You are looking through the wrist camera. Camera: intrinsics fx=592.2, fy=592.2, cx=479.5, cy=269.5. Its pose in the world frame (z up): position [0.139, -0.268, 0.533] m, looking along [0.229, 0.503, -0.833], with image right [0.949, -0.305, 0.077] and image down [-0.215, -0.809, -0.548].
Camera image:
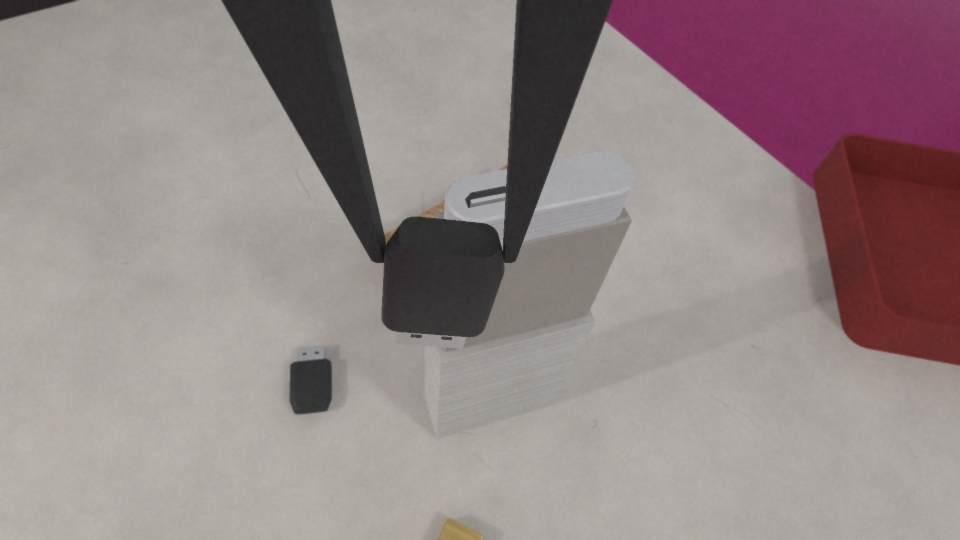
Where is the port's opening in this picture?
(490, 196)
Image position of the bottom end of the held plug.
(430, 337)
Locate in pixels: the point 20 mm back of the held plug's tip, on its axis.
(440, 285)
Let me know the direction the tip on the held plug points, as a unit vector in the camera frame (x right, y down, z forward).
[-0.16, 0.57, 0.81]
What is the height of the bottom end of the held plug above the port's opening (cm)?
1.3
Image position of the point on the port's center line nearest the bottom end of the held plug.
(495, 163)
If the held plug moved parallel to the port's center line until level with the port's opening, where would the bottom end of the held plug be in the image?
(429, 363)
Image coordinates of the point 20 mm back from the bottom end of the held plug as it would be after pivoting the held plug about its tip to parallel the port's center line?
(430, 288)
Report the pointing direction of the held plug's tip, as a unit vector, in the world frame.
[-0.09, 0.00, -1.00]
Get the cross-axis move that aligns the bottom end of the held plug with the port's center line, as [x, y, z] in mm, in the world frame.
[29.5, 44.1, 0.0]
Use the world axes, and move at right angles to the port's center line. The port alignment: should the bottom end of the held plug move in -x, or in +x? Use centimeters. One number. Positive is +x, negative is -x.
2.9
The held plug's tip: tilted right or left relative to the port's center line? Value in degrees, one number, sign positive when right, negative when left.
-5
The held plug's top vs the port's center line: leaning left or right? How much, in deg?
5 degrees right
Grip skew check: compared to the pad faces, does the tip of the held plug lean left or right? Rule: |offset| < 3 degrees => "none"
Left
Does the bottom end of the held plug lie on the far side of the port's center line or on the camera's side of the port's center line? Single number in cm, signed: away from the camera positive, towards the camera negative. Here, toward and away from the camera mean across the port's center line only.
-5.2
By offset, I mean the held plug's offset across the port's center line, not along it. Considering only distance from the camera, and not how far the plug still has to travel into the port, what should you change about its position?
Move it farther from the camera
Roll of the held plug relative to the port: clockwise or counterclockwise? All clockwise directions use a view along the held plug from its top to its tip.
Clockwise
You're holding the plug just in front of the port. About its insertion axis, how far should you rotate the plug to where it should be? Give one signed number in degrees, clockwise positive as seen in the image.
-18°
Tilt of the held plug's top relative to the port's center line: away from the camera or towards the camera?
Away
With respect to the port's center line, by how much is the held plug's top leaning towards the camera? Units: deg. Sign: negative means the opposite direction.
-2
